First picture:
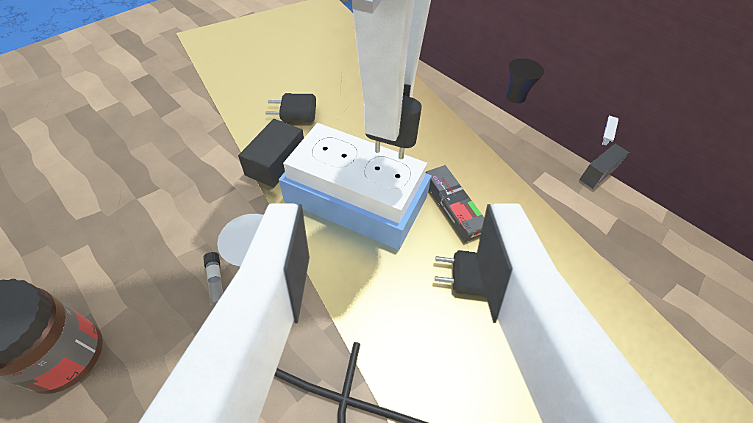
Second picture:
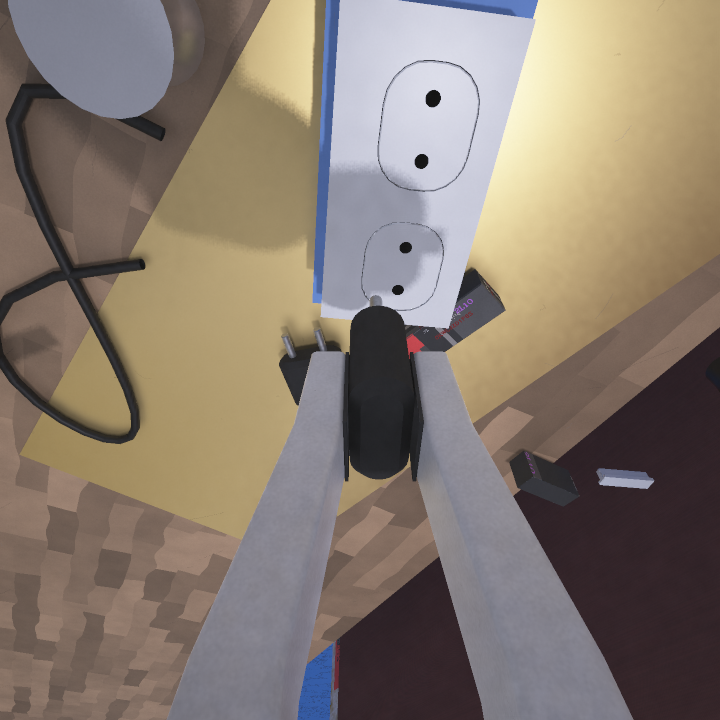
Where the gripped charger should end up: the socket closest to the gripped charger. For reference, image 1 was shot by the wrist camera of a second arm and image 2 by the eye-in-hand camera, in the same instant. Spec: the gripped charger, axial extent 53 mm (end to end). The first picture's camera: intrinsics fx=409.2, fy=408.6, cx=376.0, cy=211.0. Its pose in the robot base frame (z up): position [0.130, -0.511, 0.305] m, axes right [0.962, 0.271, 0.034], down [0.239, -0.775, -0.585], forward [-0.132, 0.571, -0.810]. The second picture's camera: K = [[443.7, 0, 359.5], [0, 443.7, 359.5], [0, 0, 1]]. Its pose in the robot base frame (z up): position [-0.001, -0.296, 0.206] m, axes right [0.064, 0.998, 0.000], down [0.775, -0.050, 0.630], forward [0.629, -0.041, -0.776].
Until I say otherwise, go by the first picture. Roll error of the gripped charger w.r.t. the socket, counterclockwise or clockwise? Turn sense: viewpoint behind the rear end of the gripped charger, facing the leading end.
Counterclockwise
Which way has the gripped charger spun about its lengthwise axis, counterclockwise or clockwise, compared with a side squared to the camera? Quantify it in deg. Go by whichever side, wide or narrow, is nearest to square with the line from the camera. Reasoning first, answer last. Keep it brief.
Across its leading end, its midline runs from (374, 150) to (403, 158)
Square to the camera, that would run from (373, 153) to (404, 155)
So it's rolled about 15° clockwise
Final answer: 15° clockwise
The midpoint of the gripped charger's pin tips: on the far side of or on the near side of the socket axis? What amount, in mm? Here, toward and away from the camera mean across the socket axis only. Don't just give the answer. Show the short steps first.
The first picture: leading end at (389, 154), socket at (387, 172)
The second picture: leading end at (375, 323), socket at (401, 269)
Let g be the gap along the axis, d the offset away from the first picture's camera, and s the offset to the right in the first picture
s ≈ 0.0 mm
In the first picture it looks 13.4 mm out along the axis: 0.66 g + 0.75 d = 13.4
In the second picture it looks -12.0 mm across the axis (right is positive): 1.0 d + 0.06 s = -12.0
Solving: g = 33.9 mm, d = -12.0 mm
Final answer: 12.0 mm to the near side
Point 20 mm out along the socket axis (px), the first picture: (388, 155)
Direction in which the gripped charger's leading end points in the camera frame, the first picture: [-0.03, 0.58, 0.81]
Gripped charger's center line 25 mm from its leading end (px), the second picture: (377, 369)
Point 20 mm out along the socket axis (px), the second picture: (405, 295)
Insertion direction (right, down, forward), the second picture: [0.00, -0.63, 0.78]
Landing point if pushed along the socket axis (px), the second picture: (372, 276)
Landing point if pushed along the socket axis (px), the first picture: (386, 182)
